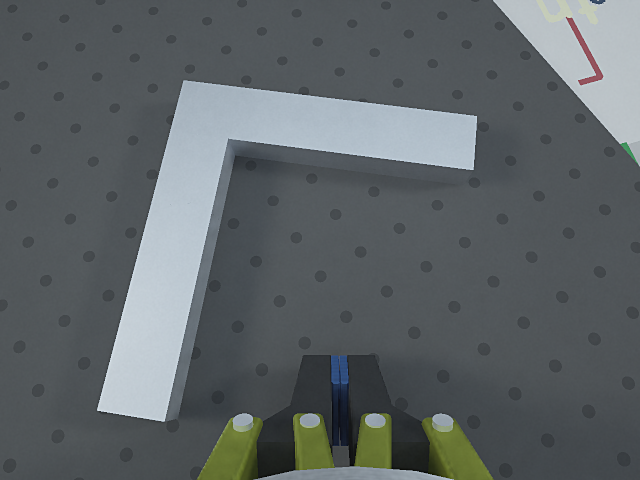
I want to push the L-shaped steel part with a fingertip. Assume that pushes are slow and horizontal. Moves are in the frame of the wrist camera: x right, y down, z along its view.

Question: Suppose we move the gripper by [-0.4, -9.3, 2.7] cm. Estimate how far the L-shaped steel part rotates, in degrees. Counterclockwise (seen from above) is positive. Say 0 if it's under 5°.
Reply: 17
